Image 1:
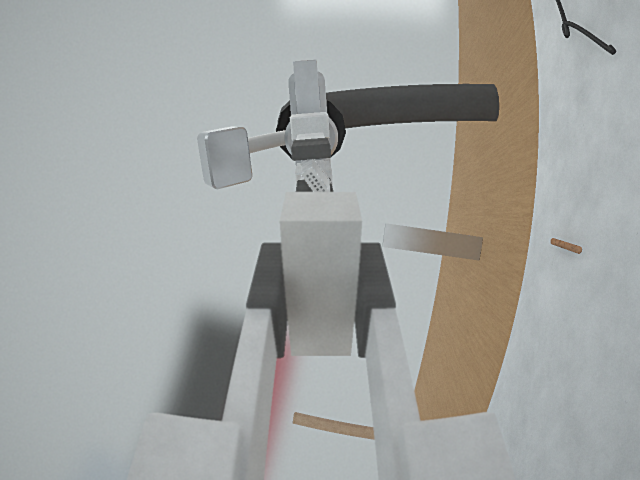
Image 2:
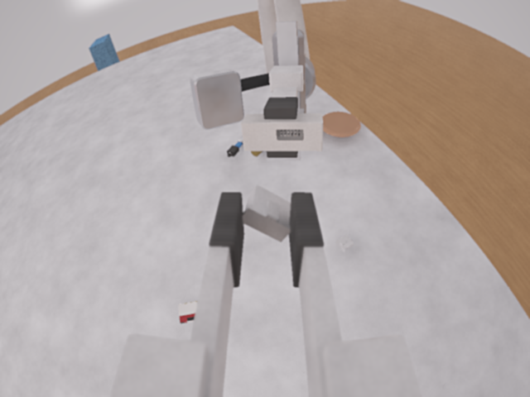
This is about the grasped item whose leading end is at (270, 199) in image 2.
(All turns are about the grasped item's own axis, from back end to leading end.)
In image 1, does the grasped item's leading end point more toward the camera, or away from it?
toward
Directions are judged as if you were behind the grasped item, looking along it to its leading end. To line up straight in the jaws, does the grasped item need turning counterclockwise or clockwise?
counterclockwise
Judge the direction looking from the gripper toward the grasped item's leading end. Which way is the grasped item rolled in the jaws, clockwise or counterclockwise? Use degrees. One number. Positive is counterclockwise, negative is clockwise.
-30
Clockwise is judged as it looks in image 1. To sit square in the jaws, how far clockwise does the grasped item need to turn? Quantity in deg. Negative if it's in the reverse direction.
30
